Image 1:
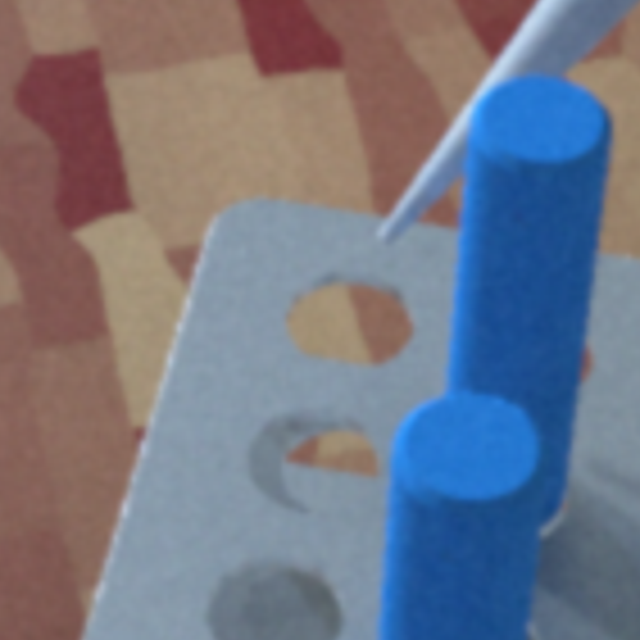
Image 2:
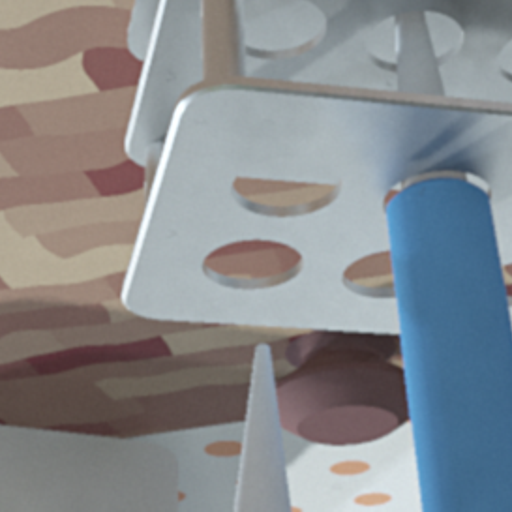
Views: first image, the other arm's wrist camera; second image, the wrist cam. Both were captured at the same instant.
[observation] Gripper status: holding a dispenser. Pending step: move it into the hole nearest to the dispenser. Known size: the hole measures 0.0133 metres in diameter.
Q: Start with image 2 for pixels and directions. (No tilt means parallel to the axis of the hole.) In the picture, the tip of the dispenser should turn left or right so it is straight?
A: left
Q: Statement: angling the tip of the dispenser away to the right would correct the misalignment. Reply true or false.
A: false
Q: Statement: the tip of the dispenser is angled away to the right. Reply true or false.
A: true
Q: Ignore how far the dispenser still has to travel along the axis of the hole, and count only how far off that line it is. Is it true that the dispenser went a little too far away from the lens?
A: No
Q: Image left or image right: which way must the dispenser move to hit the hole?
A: Image left
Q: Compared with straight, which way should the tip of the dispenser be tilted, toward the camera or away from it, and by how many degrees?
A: Toward the camera, 29.1°
